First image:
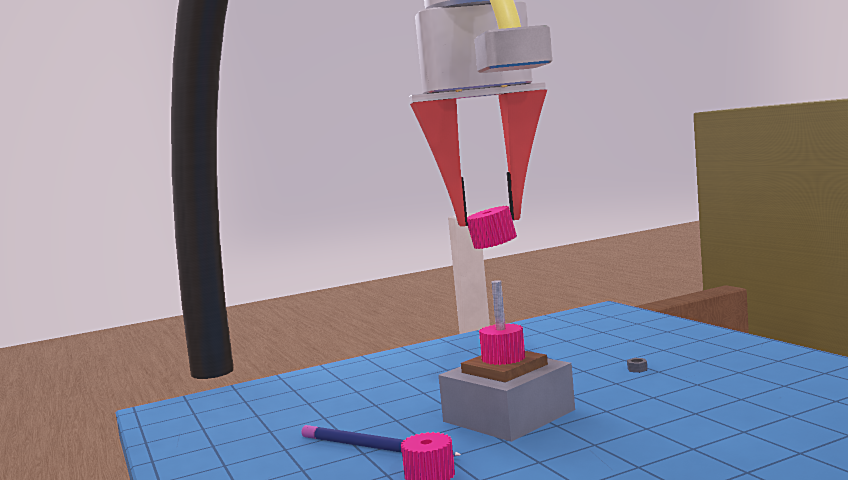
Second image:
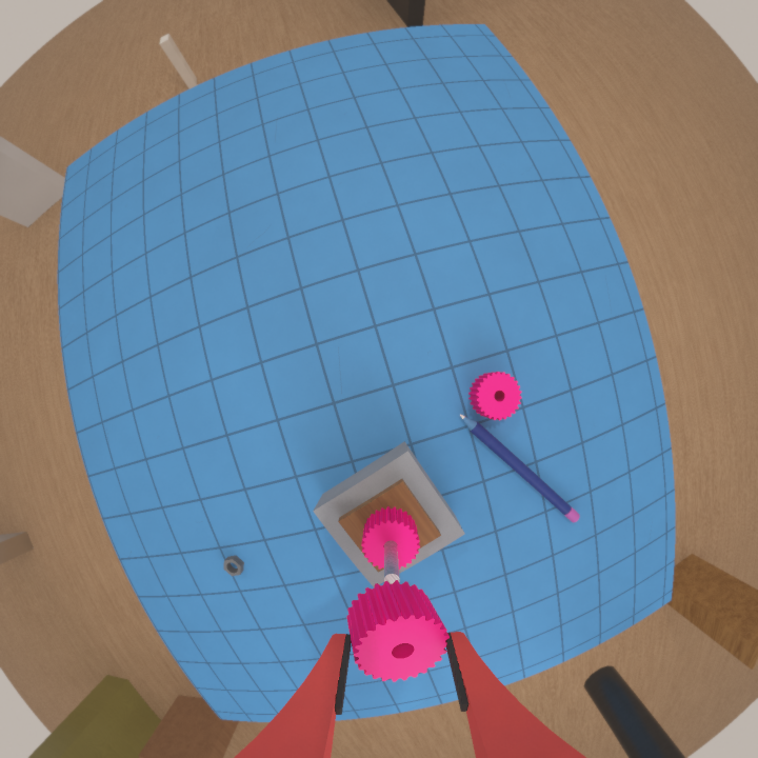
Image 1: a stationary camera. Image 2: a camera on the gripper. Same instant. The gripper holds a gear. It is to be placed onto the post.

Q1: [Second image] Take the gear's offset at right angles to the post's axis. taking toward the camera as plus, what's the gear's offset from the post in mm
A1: +2.3 mm
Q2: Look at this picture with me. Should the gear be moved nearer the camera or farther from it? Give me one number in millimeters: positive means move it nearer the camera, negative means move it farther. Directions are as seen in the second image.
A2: -2.3 mm
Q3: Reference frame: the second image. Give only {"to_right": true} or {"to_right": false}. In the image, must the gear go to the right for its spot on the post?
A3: {"to_right": true}
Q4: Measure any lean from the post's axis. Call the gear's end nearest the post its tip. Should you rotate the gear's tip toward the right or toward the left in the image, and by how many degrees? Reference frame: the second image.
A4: Toward the right, 11°
